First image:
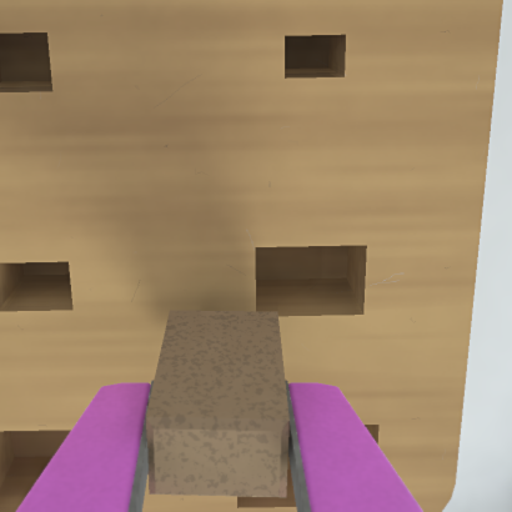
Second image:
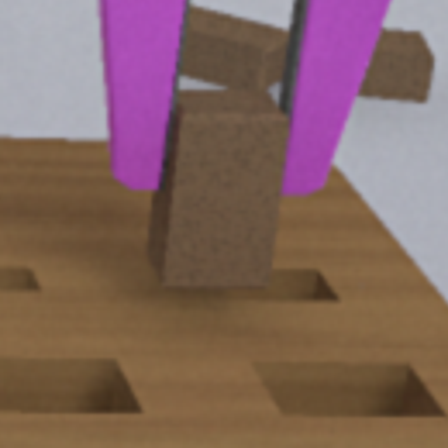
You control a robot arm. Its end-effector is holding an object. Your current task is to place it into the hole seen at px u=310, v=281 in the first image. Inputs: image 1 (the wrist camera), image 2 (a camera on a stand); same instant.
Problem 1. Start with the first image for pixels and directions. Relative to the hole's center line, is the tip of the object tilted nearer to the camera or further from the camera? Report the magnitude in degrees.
nearer, 1°
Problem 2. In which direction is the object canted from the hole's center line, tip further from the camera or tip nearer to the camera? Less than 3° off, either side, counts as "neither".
neither
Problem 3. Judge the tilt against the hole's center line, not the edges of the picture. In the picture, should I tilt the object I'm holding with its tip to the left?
Yes
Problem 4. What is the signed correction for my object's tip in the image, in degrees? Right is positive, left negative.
-2°
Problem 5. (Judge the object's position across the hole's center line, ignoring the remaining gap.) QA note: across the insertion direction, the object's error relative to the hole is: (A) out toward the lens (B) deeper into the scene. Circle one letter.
B
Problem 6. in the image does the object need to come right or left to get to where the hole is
right
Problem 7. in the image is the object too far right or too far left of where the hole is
too far left
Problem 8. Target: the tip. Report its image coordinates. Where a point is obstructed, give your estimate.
(223, 339)
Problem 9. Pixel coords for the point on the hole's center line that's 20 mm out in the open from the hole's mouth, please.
(329, 338)
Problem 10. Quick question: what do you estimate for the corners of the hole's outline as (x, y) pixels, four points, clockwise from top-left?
(255, 247), (367, 245), (363, 314), (255, 316)
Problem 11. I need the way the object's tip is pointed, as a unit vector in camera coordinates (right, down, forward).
[0.03, -0.32, 0.95]
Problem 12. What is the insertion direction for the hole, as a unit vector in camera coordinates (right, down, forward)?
[0.00, -0.29, 0.96]
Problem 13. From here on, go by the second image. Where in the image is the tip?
(206, 276)
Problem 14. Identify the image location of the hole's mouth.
(276, 284)
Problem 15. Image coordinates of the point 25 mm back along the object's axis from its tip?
(223, 129)
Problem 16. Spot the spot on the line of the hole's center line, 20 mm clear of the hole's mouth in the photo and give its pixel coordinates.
(293, 170)
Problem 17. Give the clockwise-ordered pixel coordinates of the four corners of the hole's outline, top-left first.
(211, 267), (318, 269), (341, 302), (232, 300)
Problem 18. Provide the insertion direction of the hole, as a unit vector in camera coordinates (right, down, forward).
[-0.09, 0.95, 0.31]
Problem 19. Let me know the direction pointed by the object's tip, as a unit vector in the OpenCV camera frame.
[-0.07, 0.94, 0.34]
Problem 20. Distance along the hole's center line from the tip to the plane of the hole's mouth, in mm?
4.8 mm
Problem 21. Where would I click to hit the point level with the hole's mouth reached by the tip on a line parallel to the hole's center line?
(202, 304)
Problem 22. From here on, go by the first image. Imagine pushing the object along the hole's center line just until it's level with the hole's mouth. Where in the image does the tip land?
(223, 326)
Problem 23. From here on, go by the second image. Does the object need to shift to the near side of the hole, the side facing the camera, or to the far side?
far
